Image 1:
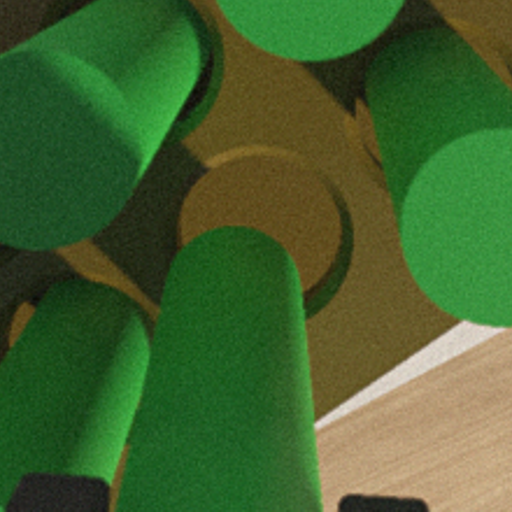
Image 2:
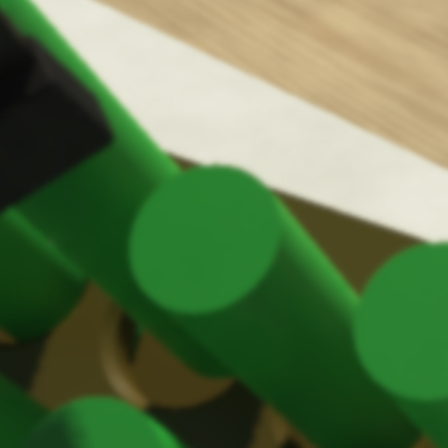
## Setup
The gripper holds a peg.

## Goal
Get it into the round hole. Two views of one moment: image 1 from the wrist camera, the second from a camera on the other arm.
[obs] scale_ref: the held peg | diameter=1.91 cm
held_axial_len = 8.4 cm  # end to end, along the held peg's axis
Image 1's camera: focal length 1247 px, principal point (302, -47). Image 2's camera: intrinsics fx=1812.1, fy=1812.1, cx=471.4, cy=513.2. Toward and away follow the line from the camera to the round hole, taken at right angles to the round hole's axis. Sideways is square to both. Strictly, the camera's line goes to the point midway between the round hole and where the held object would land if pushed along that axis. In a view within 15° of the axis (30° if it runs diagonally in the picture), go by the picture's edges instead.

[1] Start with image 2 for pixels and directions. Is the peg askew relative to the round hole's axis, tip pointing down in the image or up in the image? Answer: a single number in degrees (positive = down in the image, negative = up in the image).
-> 1

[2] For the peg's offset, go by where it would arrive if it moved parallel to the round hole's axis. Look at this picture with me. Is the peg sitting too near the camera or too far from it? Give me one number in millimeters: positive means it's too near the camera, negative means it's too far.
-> +5 mm

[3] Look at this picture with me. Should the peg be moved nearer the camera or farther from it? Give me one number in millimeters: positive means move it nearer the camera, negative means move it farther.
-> -5 mm

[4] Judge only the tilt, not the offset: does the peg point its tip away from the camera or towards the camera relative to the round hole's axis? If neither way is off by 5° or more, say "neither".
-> neither

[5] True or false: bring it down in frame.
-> True

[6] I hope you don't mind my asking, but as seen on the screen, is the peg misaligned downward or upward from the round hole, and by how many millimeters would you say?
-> Upward, 6 mm
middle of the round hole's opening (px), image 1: (258, 239)
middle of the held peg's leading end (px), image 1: (233, 291)
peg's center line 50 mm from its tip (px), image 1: (223, 458)
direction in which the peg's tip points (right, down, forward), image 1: [-0.04, -0.06, 1.00]
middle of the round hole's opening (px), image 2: (180, 330)
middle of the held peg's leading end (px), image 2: (229, 321)
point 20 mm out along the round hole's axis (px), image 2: (124, 279)
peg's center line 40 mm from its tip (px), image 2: (109, 199)
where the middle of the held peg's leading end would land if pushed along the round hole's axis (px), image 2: (230, 322)
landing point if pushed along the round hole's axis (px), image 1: (233, 290)

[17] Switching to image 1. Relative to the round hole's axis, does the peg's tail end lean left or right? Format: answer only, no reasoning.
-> right

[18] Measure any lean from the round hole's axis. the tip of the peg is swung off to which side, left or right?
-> left
